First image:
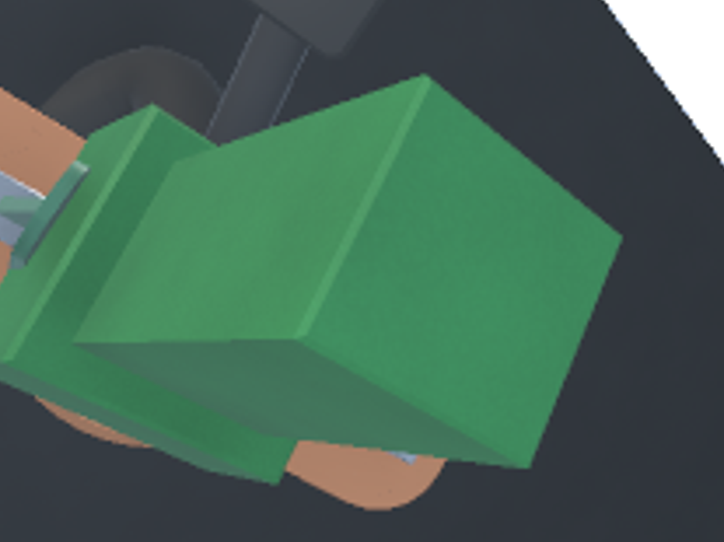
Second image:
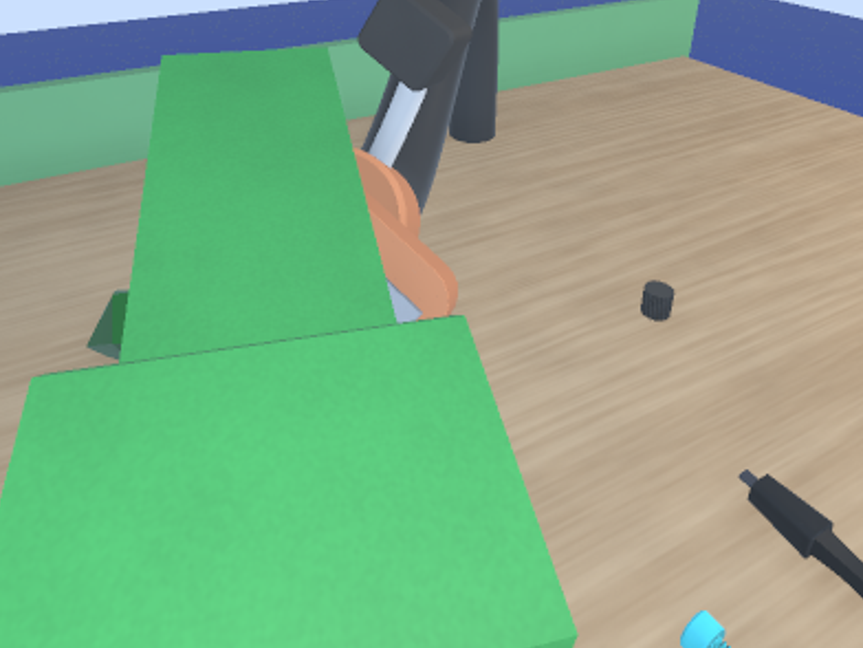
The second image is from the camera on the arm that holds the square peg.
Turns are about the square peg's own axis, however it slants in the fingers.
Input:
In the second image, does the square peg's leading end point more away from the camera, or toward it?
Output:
away
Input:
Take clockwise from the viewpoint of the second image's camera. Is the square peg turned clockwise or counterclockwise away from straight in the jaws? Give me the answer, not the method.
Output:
clockwise
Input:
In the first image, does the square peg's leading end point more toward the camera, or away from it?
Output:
toward
